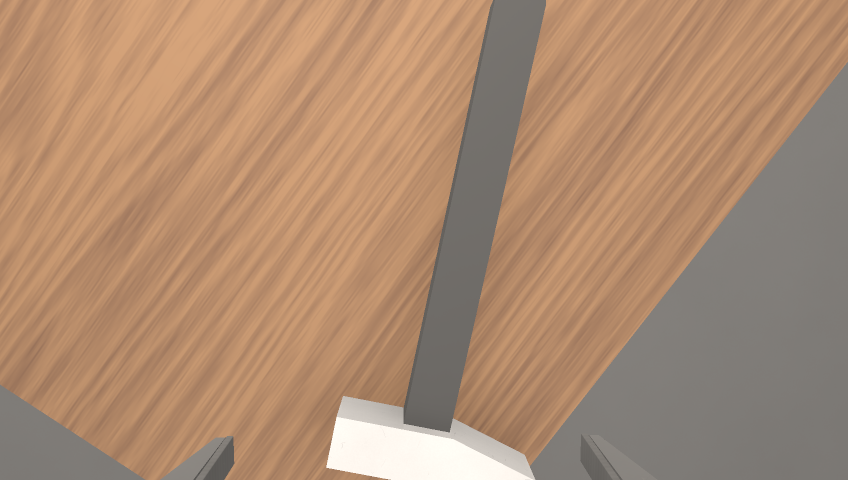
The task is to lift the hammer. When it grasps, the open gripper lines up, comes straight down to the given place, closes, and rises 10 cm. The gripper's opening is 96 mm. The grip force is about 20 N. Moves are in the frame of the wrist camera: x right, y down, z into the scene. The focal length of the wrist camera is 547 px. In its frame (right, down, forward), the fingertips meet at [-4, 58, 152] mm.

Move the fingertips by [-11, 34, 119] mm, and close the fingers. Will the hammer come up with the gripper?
No

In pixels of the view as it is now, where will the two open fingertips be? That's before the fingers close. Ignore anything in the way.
[296, 426] and [490, 424]

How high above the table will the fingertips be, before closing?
23 mm

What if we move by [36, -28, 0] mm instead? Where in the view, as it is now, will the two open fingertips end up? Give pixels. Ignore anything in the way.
[364, 347] and [708, 346]

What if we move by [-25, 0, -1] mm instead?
[142, 450] and [492, 448]
